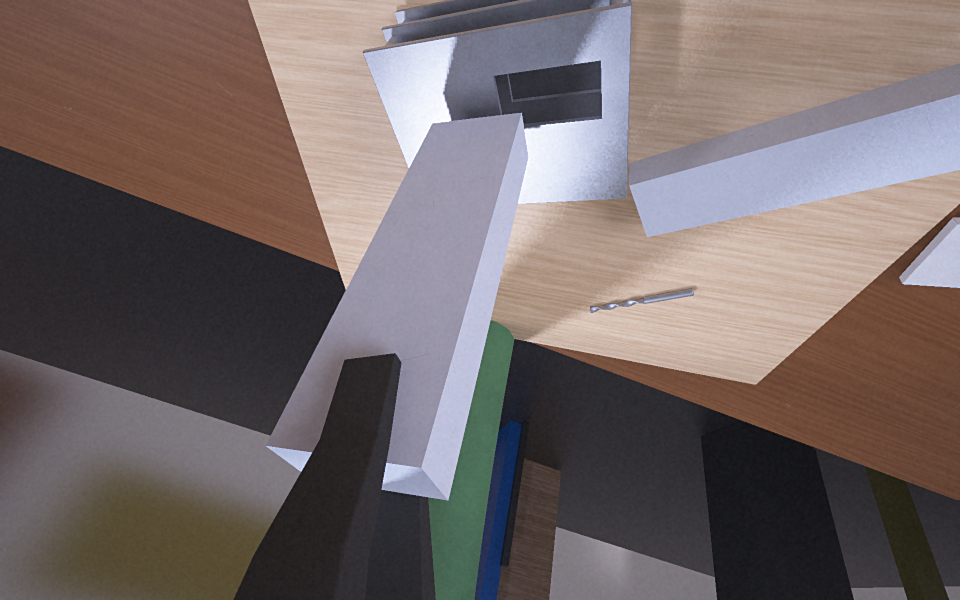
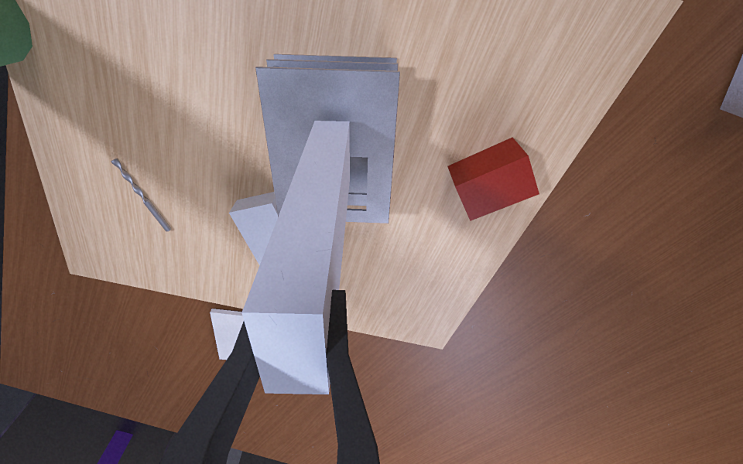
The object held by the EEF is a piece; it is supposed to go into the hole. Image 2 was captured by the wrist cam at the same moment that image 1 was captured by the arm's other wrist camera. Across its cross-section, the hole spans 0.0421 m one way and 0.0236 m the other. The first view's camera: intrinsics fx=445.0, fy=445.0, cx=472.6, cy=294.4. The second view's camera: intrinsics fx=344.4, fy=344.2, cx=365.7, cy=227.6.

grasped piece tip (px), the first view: (480, 140)
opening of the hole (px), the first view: (548, 97)
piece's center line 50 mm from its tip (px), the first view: (453, 215)
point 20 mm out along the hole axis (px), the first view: (542, 123)
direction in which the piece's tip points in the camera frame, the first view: [0.21, -0.76, 0.62]
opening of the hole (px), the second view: (350, 185)
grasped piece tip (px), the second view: (333, 152)
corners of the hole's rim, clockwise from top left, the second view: (332, 156), (367, 157), (366, 211), (334, 209)
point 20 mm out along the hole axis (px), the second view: (348, 199)
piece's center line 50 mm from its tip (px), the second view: (324, 193)
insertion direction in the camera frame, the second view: [0.03, -0.58, 0.81]
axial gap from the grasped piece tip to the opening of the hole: 0.0112 m
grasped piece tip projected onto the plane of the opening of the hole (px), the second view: (335, 145)
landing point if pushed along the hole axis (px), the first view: (485, 126)
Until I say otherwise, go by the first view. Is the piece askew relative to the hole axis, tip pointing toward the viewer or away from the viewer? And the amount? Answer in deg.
away, 1 deg
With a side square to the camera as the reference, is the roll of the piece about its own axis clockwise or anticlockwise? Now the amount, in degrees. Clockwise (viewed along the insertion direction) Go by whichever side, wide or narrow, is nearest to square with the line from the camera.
anticlockwise, 31 deg
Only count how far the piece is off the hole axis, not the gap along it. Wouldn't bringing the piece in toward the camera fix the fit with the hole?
Yes
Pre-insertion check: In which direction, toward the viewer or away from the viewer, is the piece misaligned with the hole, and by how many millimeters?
Away from the viewer, 20.9 mm
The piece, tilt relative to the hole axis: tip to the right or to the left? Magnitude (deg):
0 deg
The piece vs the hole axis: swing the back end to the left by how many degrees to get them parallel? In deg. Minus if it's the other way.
0
